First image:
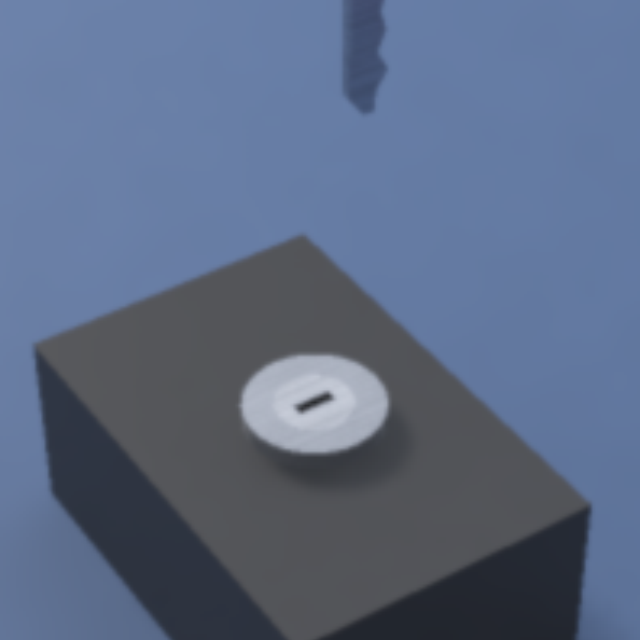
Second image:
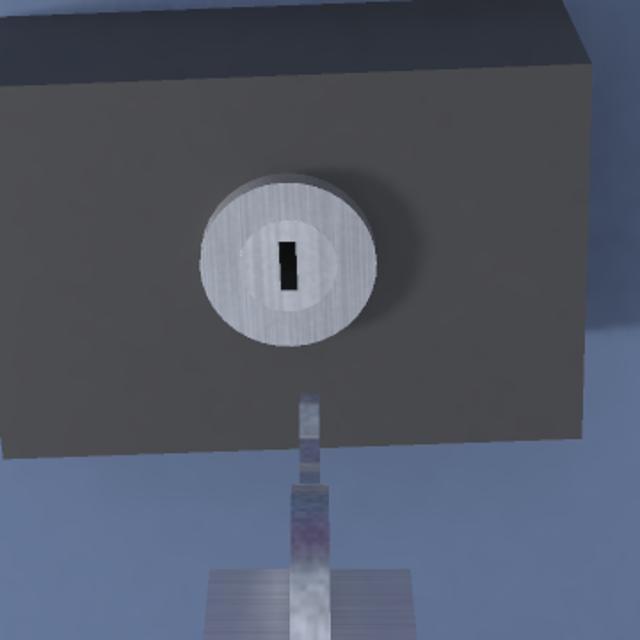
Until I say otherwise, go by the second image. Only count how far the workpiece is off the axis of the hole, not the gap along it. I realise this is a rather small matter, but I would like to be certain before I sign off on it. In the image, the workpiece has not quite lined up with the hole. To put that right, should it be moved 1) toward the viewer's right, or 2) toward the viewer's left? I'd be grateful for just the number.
2

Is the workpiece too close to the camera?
Yes.

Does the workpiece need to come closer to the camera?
No.
